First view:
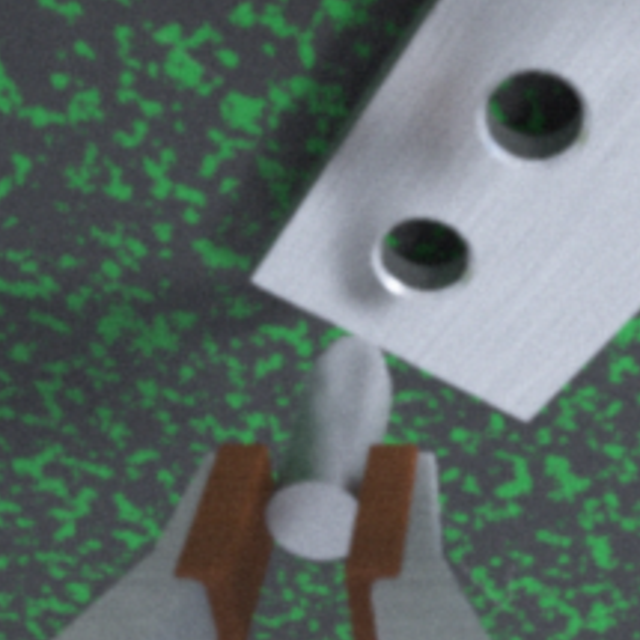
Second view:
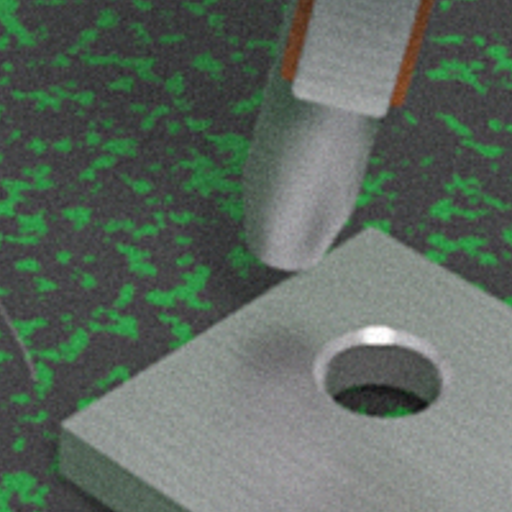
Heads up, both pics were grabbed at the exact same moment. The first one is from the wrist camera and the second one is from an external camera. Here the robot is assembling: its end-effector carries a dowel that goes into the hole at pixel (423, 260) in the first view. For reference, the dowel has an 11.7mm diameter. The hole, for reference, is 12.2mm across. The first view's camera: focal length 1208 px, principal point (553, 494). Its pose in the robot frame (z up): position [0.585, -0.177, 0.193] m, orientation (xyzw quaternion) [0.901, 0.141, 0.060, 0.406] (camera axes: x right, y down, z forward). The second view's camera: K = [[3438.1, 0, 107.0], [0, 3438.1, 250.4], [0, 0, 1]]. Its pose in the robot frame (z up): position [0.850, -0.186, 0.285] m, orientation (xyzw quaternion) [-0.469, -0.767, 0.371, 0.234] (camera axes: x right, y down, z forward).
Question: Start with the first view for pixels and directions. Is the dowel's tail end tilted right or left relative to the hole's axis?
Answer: Left
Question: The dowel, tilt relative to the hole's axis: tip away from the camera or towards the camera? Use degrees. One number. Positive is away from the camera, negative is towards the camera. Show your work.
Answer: If it were straight, the dowel would be seen about 43° from end-on
It's seen about 34° from end-on
Its tail end leans 43 - 34 = 9° towards the camera, so its tip points away from the camera
Answer: +9
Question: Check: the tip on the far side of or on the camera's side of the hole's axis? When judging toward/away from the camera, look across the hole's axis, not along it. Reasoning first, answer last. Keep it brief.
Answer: The first view: tip at (355, 361), hole at (423, 260)
The second view: tip at (283, 243), hole at (382, 373)
Let g be the gap along the axis, d the offset away from the first view's camera, and s the offset to the right in the first view
s ≈ -7.2 mm
In the first view it looks 15.0 mm out along the axis: 0.62 g + 0.79 d + 0.03 s = 15.0
In the second view it looks -11.1 mm across the axis (right is positive): -0.97 d - 0.26 s = -11.1
Solving: g = 7.5 mm, d = 13.4 mm
Answer: Far side
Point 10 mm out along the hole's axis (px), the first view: (417, 308)
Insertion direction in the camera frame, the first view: [0.01, -0.75, 0.66]
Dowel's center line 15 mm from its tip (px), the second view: (315, 130)
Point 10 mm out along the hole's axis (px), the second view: (389, 296)
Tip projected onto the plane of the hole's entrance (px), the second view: (280, 300)
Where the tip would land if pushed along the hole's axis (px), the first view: (361, 326)
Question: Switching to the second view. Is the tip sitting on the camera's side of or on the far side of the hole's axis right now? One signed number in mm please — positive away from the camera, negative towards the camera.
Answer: +10.7
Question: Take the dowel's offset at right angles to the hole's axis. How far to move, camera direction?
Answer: 10.7 mm toward the camera.
